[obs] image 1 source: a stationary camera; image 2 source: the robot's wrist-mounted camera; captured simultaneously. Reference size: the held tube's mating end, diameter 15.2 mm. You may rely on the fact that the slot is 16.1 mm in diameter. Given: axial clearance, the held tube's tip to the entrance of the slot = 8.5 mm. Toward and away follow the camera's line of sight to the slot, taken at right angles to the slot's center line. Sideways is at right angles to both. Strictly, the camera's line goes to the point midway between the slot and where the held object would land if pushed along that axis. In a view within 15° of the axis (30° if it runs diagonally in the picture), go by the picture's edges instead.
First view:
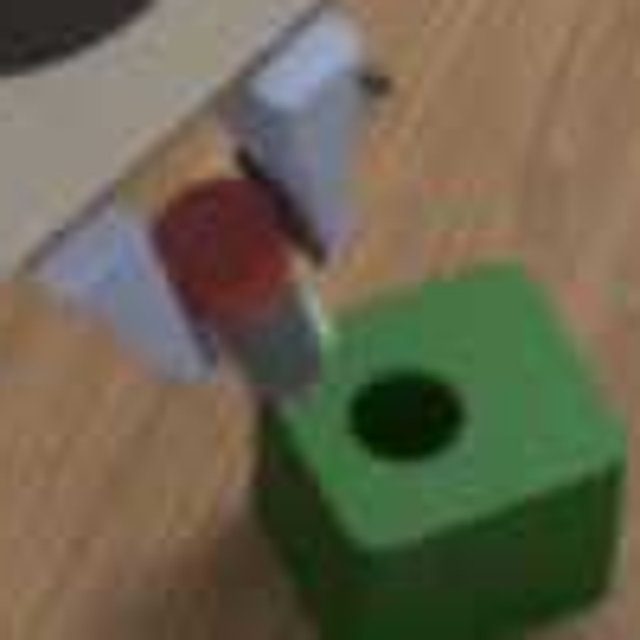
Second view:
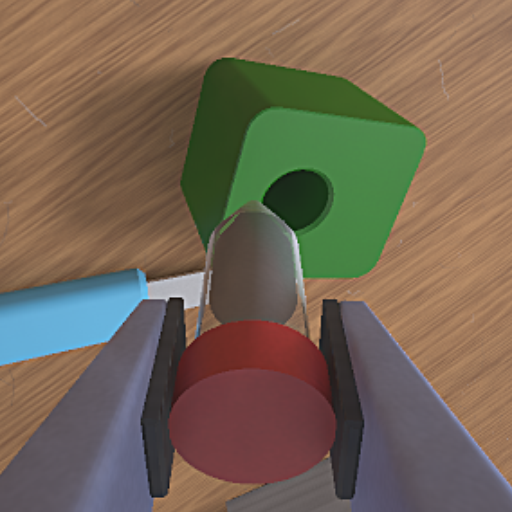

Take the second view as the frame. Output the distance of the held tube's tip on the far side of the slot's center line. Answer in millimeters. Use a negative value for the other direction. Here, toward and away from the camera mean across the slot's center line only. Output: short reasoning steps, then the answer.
The second view: tip at (253, 208), slot at (297, 204)
The first view: tip at (304, 394), slot at (403, 414)
Let g be the gap along the axis, d the offset away from the second view's camera, and s the offset to the right in the second view
s ≈ -8.0 mm
In the second view it looks -4.2 mm out along the axis: 0.65 g + 0.76 d + 0.04 s = -4.2
In the first view it looks 2.2 mm out along the axis: 0.6 g - 0.25 d + 0.76 s = 2.2
Solving: g = 8.6 mm, d = -12.5 mm
Answer: -12.5
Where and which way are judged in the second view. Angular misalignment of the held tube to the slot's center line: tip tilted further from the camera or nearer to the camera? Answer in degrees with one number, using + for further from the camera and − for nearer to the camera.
+12
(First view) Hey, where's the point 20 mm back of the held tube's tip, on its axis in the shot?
(266, 329)
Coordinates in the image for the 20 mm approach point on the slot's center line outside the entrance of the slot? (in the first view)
(408, 328)
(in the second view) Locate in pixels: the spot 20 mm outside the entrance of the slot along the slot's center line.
(338, 260)
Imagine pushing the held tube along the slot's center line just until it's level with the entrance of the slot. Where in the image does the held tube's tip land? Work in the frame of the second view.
(240, 186)
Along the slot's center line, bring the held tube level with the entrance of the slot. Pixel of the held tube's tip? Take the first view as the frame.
(303, 430)
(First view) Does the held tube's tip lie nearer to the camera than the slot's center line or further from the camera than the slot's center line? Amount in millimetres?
nearer, 3.4 mm
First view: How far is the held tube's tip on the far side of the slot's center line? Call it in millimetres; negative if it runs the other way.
-3.4
